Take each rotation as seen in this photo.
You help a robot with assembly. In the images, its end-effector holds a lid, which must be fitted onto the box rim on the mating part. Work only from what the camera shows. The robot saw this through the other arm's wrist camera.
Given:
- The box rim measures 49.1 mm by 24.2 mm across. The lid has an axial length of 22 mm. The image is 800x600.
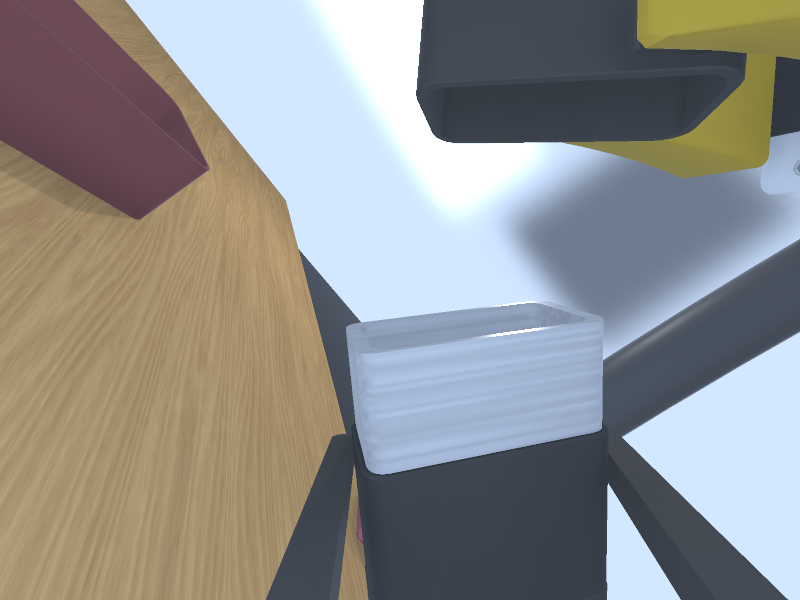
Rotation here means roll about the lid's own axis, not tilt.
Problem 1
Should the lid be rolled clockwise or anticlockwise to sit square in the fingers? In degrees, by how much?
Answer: clockwise, 29°
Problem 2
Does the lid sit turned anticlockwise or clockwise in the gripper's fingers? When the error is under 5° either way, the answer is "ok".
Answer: anticlockwise
